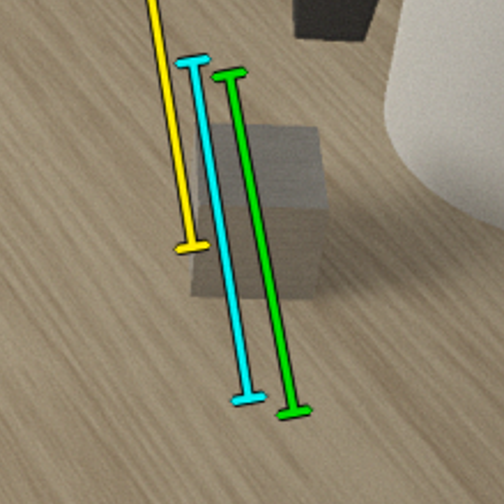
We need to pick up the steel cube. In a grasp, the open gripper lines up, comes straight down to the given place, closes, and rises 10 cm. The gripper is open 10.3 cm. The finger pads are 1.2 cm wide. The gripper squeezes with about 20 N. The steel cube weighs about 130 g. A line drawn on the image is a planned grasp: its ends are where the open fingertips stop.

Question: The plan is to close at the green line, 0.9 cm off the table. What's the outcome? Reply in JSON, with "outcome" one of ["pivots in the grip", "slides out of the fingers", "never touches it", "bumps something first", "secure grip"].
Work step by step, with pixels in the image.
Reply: Open fingertips: [229, 74] and [294, 412]
Way in: clear.
The fingers overlap it by 1.6 cm from their tips.
Width at the pads: 2.6 cm
Once gripped, the pads press on it head-on.
Weight: about 130 g
Center of mass: [254, 211], 0.1 cm horizontally from the middle of where it's gripped
The pads can hold that.
Answer: {"outcome": "secure grip"}
